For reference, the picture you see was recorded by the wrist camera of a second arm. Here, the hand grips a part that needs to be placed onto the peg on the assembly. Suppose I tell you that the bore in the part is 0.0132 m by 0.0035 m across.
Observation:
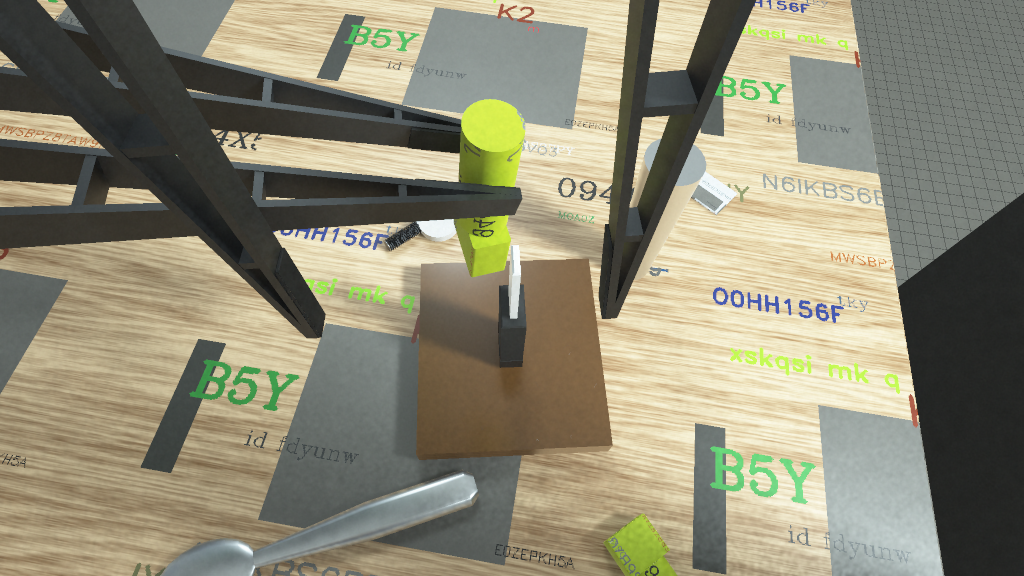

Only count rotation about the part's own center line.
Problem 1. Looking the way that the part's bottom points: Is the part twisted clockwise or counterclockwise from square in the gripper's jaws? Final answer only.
Counterclockwise
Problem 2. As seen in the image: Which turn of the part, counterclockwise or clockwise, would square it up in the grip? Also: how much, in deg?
Clockwise, 9.9°
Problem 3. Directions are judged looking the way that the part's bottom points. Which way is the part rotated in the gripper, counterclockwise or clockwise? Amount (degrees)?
Counterclockwise, 9.9°
